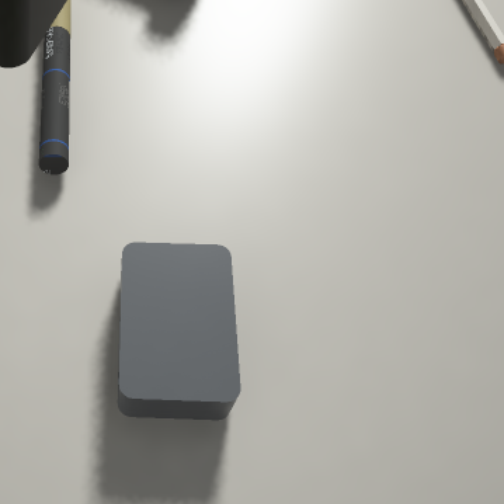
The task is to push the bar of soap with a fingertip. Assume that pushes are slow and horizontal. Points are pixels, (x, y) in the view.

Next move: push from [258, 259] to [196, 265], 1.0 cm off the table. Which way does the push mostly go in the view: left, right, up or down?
left

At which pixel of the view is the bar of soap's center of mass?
[175, 328]

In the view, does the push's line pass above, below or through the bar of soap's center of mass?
Above it

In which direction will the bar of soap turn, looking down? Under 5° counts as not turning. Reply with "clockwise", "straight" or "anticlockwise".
anticlockwise
